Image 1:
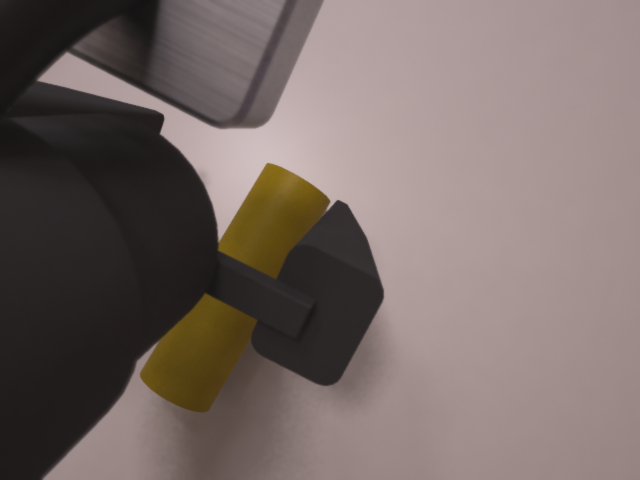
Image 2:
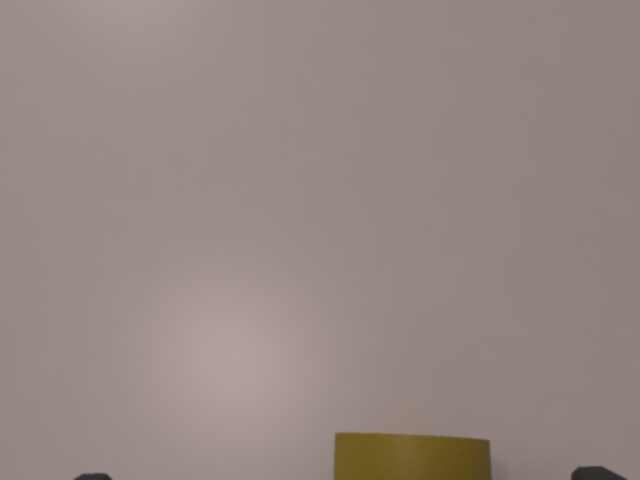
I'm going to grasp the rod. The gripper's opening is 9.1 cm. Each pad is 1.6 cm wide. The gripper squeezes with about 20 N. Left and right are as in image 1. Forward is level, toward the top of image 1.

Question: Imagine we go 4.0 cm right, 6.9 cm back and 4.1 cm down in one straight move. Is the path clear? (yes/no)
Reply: no
